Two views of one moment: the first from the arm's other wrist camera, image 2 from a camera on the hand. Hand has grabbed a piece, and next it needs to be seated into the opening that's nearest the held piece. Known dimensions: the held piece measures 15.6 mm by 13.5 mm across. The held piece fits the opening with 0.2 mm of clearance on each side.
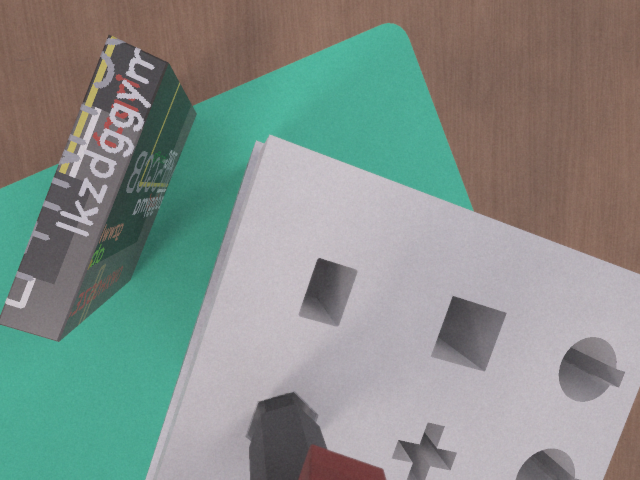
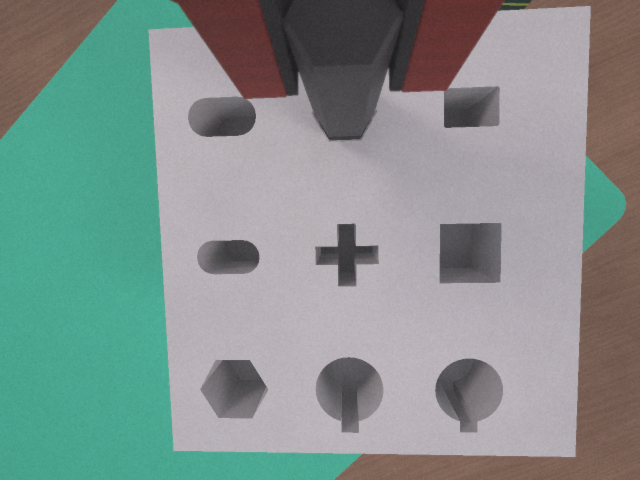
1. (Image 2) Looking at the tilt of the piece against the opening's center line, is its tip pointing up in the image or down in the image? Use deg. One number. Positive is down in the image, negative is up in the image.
0
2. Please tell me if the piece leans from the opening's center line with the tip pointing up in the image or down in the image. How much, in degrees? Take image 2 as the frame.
0 deg
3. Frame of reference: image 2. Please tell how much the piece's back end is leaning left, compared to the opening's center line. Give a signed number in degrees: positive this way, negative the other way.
0
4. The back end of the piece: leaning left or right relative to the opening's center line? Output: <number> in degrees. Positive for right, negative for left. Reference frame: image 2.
0
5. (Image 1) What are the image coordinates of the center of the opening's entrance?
(282, 425)
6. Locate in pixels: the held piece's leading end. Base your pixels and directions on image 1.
(284, 435)
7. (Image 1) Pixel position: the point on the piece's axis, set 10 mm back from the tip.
(290, 466)
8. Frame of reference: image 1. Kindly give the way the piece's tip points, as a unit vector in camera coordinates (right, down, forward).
[-0.20, -0.12, 0.97]
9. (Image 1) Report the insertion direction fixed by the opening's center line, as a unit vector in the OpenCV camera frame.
[-0.20, -0.12, 0.97]
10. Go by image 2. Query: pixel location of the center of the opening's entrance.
(344, 112)
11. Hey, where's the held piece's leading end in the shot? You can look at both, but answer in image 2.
(344, 108)
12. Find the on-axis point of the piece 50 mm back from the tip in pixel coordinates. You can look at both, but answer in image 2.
(342, 16)
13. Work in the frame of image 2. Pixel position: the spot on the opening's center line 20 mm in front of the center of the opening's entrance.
(343, 90)
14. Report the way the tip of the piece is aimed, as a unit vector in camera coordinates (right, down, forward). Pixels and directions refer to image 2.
[0.06, -0.09, 0.99]
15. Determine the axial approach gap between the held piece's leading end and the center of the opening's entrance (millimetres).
3.7 mm
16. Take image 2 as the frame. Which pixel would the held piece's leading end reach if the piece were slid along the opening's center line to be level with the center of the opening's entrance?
(344, 112)
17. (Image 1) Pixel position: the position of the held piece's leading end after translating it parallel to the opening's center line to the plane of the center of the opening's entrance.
(282, 425)
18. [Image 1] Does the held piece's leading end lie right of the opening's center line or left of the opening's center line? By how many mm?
0.0 mm
